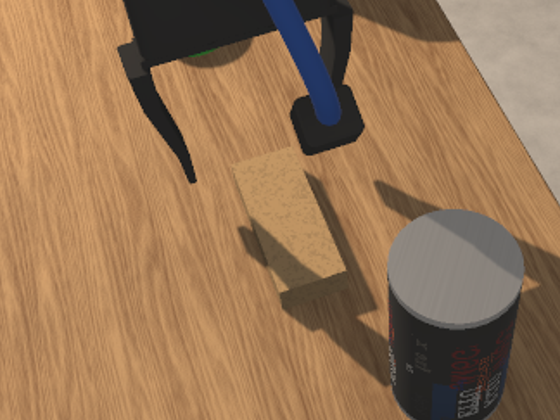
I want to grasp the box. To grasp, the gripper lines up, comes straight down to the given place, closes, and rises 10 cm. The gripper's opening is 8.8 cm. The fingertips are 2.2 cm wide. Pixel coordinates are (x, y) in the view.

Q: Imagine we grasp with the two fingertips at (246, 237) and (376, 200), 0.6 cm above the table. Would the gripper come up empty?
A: No.
